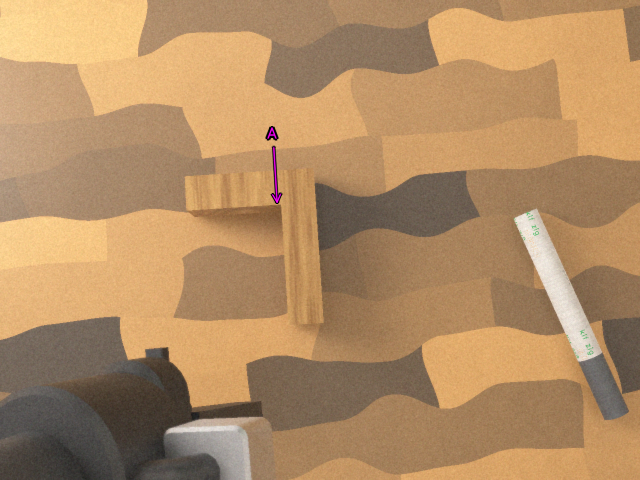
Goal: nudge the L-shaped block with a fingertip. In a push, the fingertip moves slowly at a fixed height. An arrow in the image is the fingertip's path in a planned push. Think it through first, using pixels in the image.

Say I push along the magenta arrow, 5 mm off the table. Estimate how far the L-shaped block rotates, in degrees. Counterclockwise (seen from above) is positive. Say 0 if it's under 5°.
Center of mass: [276, 227]
Path: [273, 147] to [277, 202]
Looking along the push, its line passes 1 mm left of the center of mass.
That leaves almost no lever to turn it.
Answer: 0
